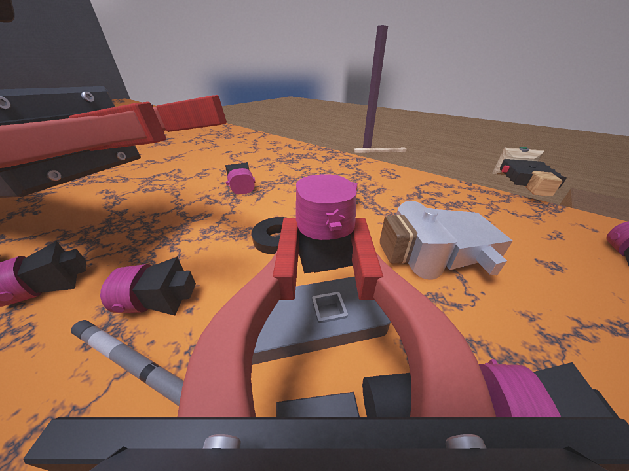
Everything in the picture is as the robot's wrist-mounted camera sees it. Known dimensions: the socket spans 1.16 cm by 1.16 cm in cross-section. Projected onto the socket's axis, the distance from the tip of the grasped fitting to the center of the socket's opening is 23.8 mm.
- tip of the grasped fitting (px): (323, 262)
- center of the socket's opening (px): (329, 305)
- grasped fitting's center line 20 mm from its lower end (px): (324, 226)
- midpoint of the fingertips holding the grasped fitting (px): (324, 229)
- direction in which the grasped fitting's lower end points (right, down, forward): [0.00, 0.80, 0.60]
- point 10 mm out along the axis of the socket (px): (330, 292)
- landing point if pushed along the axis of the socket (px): (322, 297)
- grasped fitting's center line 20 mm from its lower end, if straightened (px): (324, 226)
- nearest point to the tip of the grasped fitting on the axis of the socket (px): (331, 271)
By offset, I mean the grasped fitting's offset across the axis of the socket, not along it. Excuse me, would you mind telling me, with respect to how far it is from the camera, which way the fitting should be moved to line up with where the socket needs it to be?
Nearer the camera
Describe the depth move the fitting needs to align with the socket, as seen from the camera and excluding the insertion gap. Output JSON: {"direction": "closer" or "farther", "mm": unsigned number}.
{"direction": "closer", "mm": 4.8}
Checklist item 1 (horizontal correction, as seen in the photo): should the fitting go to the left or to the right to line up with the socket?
Right
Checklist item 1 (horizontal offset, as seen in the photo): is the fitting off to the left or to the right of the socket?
Left
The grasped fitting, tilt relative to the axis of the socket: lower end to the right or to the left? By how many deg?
0.0°
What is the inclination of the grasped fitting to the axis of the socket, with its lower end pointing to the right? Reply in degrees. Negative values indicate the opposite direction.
0.0
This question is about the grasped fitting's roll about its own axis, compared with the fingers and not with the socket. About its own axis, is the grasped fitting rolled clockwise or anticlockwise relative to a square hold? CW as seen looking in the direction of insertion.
anticlockwise
